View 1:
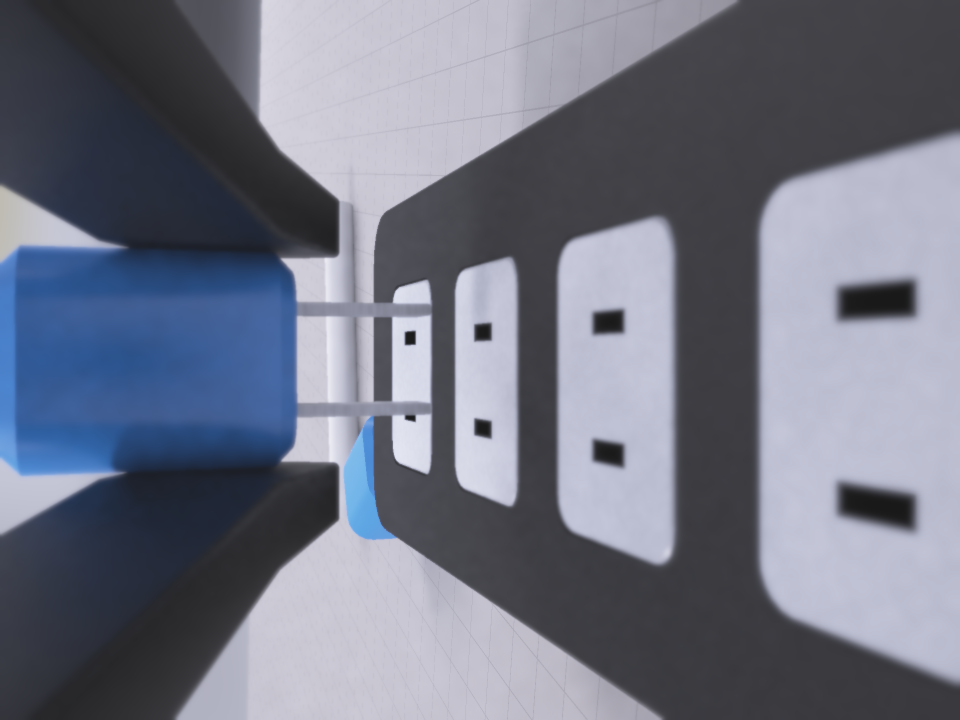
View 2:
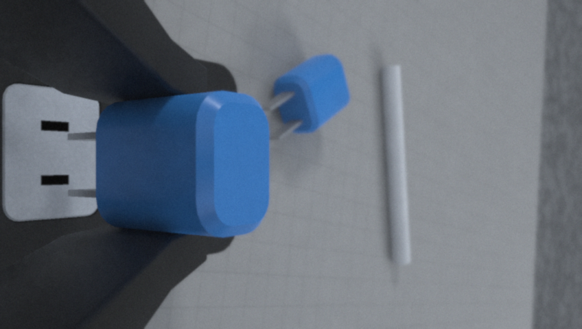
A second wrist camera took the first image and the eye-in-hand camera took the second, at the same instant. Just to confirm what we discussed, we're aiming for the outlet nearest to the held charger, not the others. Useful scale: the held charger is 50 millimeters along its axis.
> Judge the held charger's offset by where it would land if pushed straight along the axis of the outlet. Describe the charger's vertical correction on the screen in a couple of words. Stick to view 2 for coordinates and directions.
Move it up

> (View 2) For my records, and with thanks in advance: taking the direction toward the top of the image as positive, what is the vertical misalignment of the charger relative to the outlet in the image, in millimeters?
-2.8 mm

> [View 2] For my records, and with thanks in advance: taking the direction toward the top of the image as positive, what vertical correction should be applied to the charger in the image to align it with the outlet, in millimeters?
+2.8 mm

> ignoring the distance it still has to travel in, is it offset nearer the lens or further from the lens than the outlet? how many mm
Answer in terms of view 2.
further from the lens, 1.4 mm

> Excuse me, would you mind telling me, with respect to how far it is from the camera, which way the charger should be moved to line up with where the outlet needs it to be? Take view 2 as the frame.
Nearer the camera
